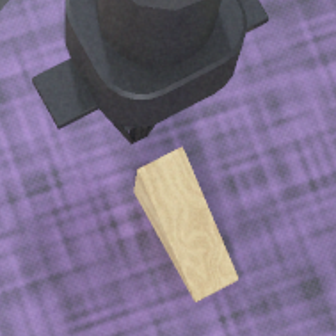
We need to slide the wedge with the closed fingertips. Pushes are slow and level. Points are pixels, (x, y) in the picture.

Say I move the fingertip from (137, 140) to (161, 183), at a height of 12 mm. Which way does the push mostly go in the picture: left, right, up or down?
down

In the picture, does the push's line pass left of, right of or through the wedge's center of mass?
Through it

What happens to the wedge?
It slides along with almost no turn.
